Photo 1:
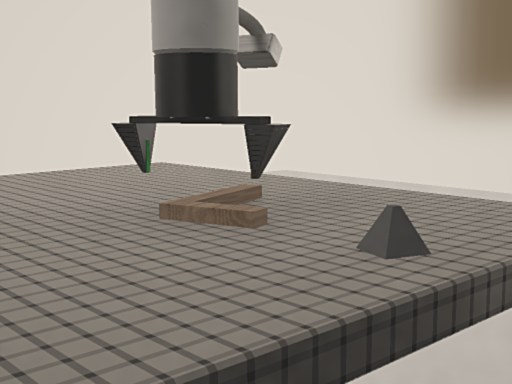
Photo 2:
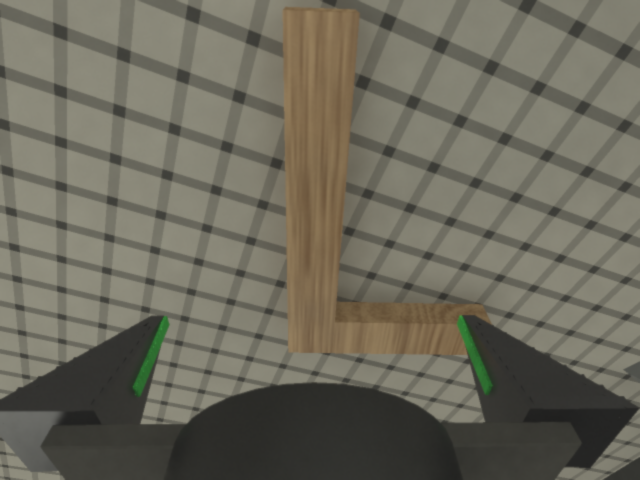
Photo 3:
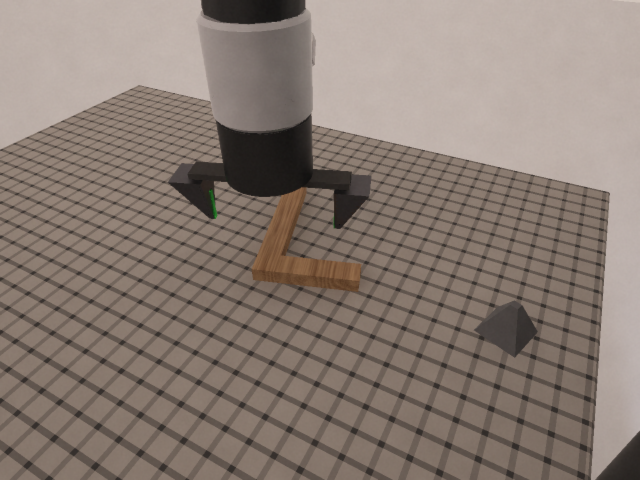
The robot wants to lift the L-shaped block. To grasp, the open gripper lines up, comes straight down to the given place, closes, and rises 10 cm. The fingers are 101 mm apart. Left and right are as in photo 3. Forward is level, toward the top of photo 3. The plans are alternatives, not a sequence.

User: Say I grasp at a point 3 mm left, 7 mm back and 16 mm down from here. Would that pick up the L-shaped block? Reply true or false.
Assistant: false

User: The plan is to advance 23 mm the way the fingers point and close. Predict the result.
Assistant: It's held firmly, and lifts cleanly.

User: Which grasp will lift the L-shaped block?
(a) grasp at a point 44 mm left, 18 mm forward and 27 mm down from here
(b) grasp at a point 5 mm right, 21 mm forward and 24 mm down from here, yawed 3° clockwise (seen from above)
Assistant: (b)

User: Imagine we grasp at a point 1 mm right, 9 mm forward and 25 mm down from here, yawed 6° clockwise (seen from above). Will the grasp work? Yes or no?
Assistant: Yes

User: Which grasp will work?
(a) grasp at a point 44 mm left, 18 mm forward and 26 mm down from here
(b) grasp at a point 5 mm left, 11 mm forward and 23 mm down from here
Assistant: (b)

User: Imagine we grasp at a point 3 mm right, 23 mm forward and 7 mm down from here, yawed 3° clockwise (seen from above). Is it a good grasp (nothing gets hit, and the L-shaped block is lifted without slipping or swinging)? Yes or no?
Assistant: No

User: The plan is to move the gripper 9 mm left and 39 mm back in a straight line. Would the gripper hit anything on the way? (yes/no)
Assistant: no

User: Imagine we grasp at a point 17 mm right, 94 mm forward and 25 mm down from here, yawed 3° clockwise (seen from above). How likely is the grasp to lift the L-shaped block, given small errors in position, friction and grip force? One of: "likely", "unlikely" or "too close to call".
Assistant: too close to call

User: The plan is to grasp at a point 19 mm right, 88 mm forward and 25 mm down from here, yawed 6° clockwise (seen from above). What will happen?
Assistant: It's held firmly, and lifts cleanly.

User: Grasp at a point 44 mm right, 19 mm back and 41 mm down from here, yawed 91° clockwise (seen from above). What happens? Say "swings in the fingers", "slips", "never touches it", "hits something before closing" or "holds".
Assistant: hits something before closing

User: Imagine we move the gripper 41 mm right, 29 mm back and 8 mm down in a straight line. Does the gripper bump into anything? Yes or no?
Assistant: No
